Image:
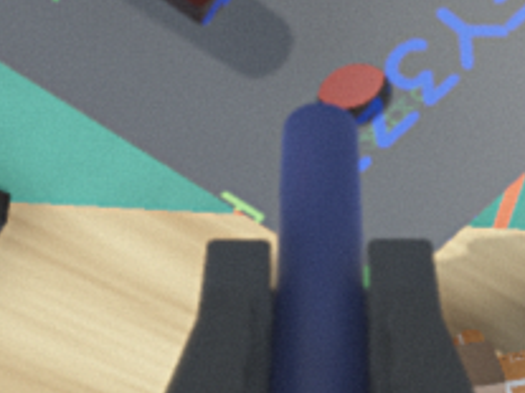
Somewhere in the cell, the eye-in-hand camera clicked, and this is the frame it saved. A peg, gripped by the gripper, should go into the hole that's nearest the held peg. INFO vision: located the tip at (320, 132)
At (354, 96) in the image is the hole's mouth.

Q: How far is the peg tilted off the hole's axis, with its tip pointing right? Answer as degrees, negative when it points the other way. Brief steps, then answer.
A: Tip at (320, 132)
30 mm back along its center line: (319, 333)
If it were straight, that would be at (369, 323)
The difference has a component of 50.5 px left
At about 9.93 px/mm, that's 50.5 / 9.93 = 5.1 mm
Its tail end leans asin(5.1 / 30) = 10° that way, so its tip points right
Answer: 10
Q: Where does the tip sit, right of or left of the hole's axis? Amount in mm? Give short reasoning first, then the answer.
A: Tip at (320, 132), hole at (354, 96)
Gap along the axis ≈ 9.3 mm
Pushed straight in, it lands at (309, 88)
Its miss has a component of 41.8 px left
Scale that way ≈ 7.27 px/mm
Offset = 41.8 / 7.27 = 5.7 mm
Answer: 5.7 mm left
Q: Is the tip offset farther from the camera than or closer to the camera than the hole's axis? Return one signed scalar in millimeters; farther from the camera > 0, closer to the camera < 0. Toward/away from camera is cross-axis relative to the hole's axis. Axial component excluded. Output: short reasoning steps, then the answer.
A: Tip at (320, 132), hole at (354, 96)
Gap along the axis ≈ 9.3 mm
Pushed straight in, it lands at (309, 88)
Its miss has a component of 21.1 px closer to the camera
Scale that way ≈ 5.89 px/mm
Offset = 21.1 / 5.89 = 3.6 mm
Answer: -3.6
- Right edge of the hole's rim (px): (390, 85)
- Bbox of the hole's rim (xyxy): [318, 65, 390, 127]
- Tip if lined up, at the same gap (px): (369, 140)
